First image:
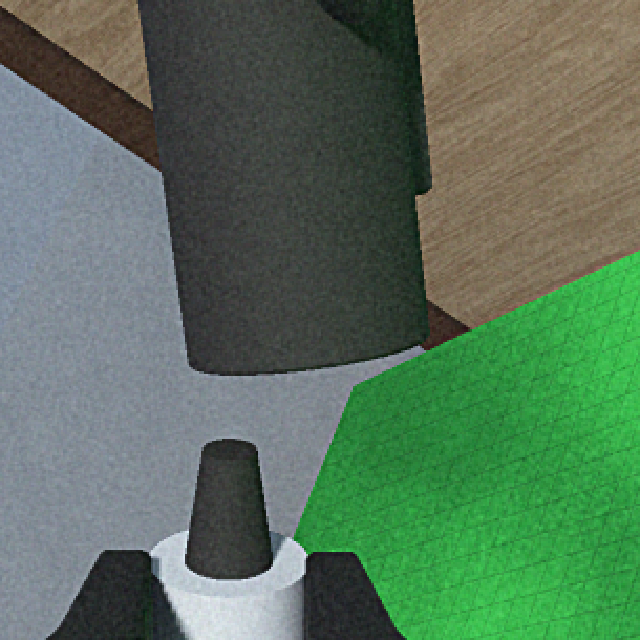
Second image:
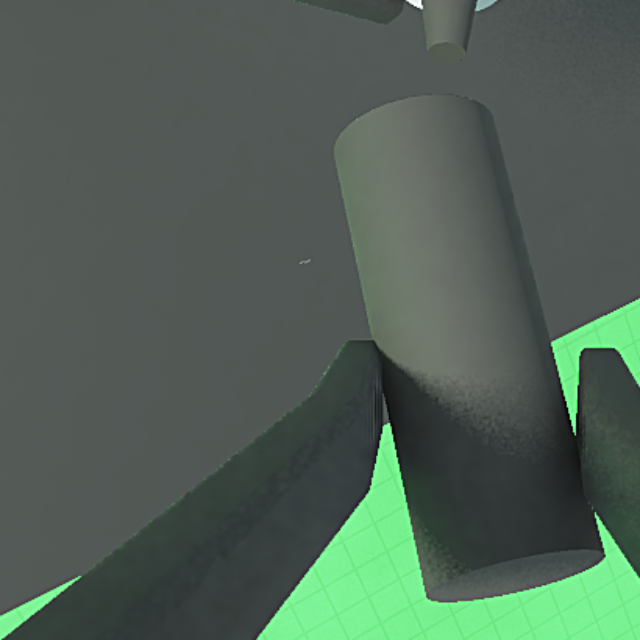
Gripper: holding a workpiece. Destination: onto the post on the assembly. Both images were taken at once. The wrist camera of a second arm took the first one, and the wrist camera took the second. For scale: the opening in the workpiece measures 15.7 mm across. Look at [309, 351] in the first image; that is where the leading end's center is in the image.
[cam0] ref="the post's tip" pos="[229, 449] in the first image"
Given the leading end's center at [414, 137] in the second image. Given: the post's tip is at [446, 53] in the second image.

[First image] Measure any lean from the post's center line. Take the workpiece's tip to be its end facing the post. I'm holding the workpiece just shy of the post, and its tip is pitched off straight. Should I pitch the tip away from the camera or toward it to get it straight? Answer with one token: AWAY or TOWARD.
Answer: AWAY
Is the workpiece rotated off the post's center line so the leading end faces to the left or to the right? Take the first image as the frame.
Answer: right
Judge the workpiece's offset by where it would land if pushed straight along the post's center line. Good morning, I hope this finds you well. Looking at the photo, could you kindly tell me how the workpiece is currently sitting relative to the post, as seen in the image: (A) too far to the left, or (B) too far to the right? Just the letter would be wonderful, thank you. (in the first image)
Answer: B
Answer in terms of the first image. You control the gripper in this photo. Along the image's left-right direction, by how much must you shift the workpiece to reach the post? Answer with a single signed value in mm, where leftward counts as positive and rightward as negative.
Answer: +6.2 mm
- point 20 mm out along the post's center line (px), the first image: [231, 206]
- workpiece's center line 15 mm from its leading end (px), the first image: [285, 158]
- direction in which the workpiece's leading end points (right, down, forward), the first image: [0.13, 0.96, 0.24]
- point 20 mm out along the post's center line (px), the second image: [440, 208]
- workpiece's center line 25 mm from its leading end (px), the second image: [459, 332]
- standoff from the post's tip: 8.3 mm
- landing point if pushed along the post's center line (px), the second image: [417, 76]
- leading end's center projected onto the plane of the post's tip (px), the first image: [306, 448]
